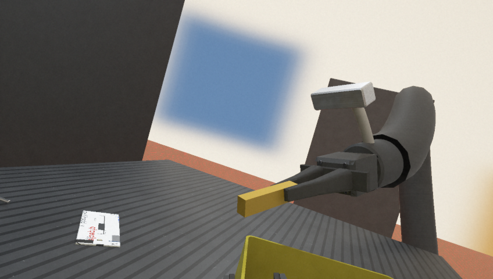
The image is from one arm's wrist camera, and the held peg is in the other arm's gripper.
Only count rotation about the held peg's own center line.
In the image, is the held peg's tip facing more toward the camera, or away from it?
Toward
